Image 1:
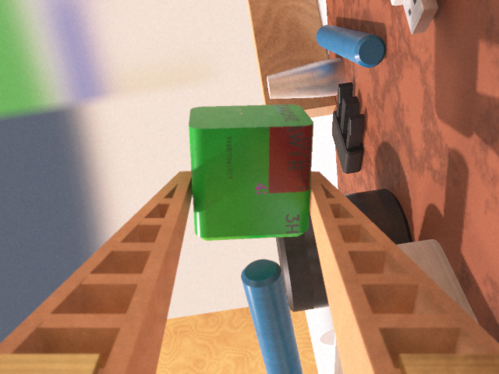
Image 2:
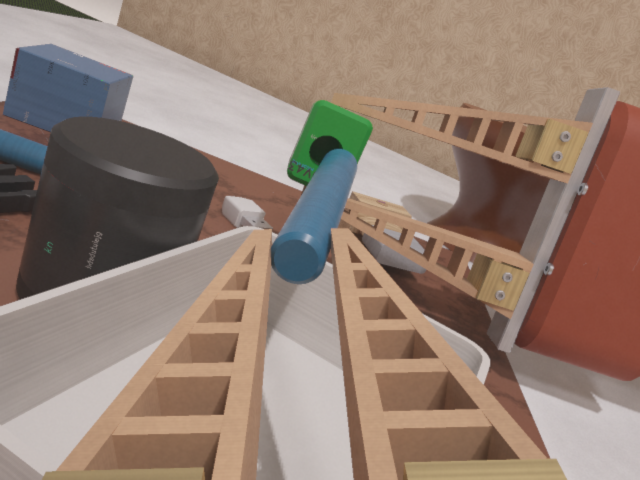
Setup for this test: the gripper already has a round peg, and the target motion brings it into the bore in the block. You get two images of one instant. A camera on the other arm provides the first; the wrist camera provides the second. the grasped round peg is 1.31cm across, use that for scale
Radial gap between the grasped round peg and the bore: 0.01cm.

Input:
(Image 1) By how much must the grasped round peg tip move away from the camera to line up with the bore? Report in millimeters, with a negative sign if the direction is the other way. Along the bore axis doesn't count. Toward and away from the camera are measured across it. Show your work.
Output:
Tip at (260, 269), bore at (253, 220)
Gap along the axis ≈ 14.7 mm
Pushed straight in, it lands at (260, 228)
Its miss has a component of 8.0 px toward the camera
Scale that way ≈ 1.51 px/mm
Offset = 8.0 / 1.51 = 5.3 mm
So: 5.3

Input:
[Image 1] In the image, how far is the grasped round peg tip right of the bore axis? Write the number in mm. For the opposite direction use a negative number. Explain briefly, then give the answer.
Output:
Tip at (260, 269), bore at (253, 220)
Gap along the axis ≈ 14.7 mm
Pushed straight in, it lands at (260, 228)
Its miss has a component of 7.1 px right
Scale that way ≈ 3.23 px/mm
Offset = 7.1 / 3.23 = 2.2 mm
So: 2.2

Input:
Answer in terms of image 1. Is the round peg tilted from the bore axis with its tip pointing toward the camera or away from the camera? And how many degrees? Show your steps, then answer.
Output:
Tip at (260, 269)
30 mm back along its center line: (275, 335)
If it were straight, that would be at (259, 344)
The difference has a component of 7.5 px away from the camera
At about 2.01 px/mm, that's 7.5 / 2.01 = 3.7 mm
Its rear end leans asin(3.7 / 30) = 7° that way, so its tip points toward the camera
So: 7 degrees toward

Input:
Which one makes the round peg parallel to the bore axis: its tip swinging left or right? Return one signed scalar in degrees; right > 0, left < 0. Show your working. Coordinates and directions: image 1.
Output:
Tip at (260, 269)
30 mm back along its center line: (275, 335)
If it were straight, that would be at (259, 344)
The difference has a component of 16.2 px right
At about 2.9 px/mm, that's 16.2 / 2.9 = 5.6 mm
Its rear end leans asin(5.6 / 30) = 11° that way, so its tip points left
So: 11
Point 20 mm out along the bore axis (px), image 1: (253, 274)
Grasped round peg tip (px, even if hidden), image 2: (339, 165)
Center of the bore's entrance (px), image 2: (326, 152)
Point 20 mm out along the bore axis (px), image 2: (328, 157)
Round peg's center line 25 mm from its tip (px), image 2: (331, 184)
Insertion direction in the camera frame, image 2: [-0.03, -0.22, 0.97]
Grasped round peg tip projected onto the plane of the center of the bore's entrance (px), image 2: (337, 162)

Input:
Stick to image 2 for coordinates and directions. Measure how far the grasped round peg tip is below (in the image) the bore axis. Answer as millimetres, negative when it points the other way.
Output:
3.7

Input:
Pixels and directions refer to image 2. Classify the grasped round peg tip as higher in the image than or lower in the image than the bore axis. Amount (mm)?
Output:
3.7 mm lower
